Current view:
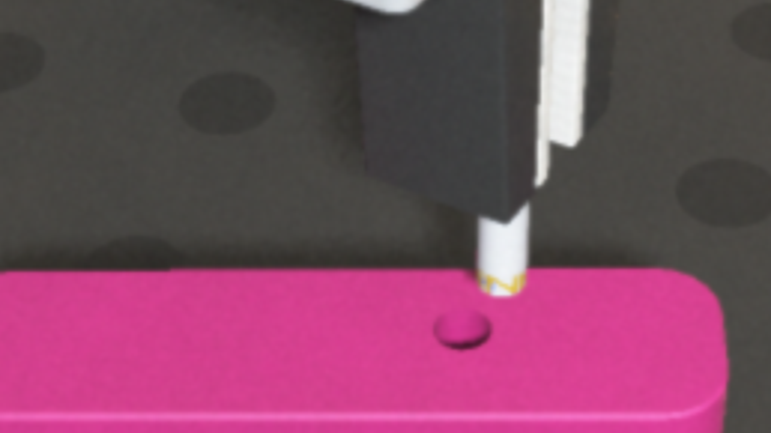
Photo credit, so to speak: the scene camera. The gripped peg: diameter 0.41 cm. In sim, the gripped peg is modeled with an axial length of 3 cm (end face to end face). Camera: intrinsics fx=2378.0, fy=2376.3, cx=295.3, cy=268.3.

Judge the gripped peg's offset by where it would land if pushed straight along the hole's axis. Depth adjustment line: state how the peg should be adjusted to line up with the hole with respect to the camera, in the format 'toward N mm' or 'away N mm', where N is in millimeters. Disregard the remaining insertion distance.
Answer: away 2 mm
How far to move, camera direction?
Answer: 2 mm away from the camera.
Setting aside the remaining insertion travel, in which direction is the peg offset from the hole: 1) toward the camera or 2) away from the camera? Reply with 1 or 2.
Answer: 1
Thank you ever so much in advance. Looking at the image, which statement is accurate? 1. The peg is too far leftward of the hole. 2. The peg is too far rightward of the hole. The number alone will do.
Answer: 2
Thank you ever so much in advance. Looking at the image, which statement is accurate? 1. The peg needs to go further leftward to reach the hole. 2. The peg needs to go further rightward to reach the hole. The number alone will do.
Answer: 1
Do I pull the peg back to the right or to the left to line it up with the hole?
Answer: left
